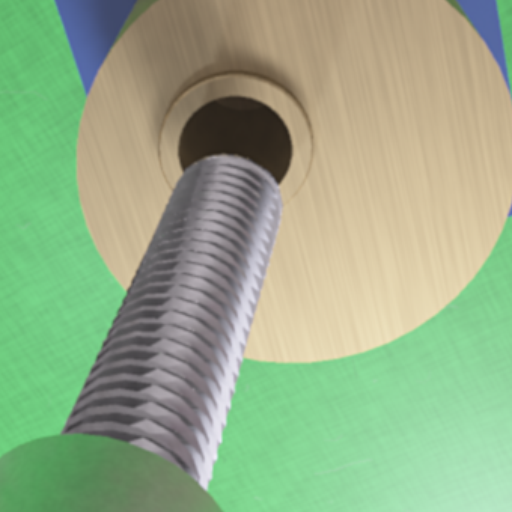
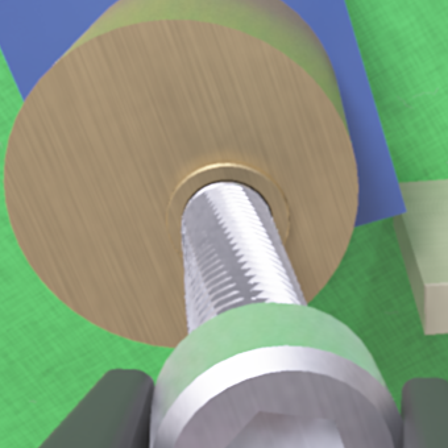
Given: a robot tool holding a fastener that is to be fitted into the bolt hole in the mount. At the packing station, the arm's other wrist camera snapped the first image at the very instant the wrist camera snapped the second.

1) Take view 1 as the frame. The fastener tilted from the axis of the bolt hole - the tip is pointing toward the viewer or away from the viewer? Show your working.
If it were straight, the fastener would be seen about 23° from end-on
It's seen about 30° from end-on
Its back end leans 30 - 23 = 7° away from the viewer, so its tip points toward the viewer
Final answer: Toward
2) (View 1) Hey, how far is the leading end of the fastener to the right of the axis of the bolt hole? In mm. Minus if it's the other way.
-0.1
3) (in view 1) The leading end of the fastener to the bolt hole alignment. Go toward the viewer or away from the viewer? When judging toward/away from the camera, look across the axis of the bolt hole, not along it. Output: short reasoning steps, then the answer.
View 1: tip at (228, 202), bolt hole at (234, 151)
View 2: tip at (225, 224), bolt hole at (227, 222)
Let g be the gap along the axis, d the offset away from view 1's camera, and s the offset to the right in view 1
s ≈ -0.1 mm
In view 1 it looks 9.1 mm out along the axis: 0.34 g + 0.94 d = 9.1
In view 2 it looks 0.4 mm out along the axis: 0.4 g - 0.91 d + 0.08 s = 0.4
Solving: g = 12.6 mm, d = 5.1 mm
Final answer: Toward
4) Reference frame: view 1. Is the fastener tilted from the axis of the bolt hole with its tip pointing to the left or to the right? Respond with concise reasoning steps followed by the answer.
Tip at (228, 202)
50 mm back along its center line: (166, 370)
If it were straight, that would be at (212, 344)
The difference has a component of 43.1 px to the left
At about 7.27 px/mm, that's 43.1 / 7.27 = 5.9 mm
Its back end leans asin(5.9 / 50) = 7° that way, so its tip points to the right
Final answer: Right
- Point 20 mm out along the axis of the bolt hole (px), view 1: (230, 192)
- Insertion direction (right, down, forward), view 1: [0.13, -0.47, 0.87]
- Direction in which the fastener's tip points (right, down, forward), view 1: [0.25, -0.54, 0.80]
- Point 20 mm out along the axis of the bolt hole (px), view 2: (222, 259)
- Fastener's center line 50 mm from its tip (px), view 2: (246, 314)
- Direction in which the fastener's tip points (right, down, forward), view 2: [-0.15, -0.26, 0.95]
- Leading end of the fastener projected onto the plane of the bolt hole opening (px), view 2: (228, 202)
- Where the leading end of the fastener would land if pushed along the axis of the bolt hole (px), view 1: (231, 176)
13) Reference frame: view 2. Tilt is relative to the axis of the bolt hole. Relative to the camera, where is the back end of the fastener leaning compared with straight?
Toward the camera
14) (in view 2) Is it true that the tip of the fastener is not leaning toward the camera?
Yes
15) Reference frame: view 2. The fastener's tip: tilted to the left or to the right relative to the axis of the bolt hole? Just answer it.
Left
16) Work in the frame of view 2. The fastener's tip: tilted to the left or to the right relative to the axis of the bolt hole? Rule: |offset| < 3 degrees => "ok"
Left
